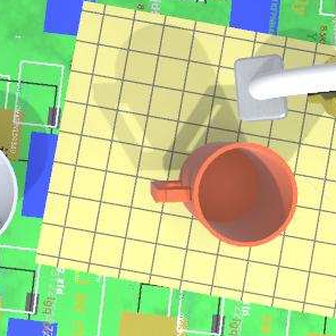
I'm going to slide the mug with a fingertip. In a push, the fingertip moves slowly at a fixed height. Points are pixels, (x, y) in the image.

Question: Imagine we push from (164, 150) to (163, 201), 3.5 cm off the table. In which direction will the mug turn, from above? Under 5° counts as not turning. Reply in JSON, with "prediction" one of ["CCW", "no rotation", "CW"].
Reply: {"prediction": "CCW"}
